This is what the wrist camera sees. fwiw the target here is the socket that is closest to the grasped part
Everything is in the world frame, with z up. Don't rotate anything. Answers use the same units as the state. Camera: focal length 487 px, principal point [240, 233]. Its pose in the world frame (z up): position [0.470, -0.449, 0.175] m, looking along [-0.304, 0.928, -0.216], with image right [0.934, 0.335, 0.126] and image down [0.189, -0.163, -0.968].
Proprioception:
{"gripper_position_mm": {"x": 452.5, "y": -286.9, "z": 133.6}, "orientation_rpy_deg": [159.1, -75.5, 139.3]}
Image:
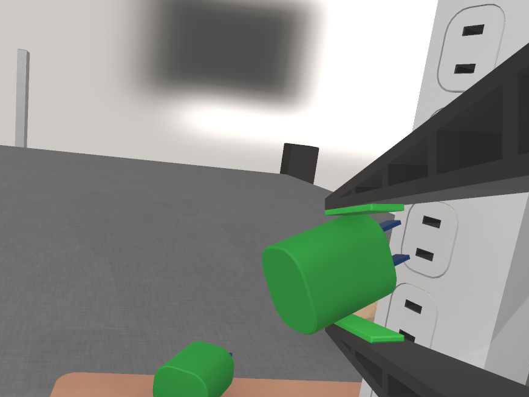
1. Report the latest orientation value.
[159.1, -75.5, 139.3]
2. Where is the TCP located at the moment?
{"x": 452.5, "y": -286.9, "z": 133.6}
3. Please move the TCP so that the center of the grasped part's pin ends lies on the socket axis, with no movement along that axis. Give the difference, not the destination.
{"x": -2.5, "y": 2.1, "z": -0.7}
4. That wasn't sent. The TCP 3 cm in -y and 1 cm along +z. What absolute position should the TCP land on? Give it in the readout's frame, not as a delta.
{"x": 452.5, "y": -316.9, "z": 143.6}
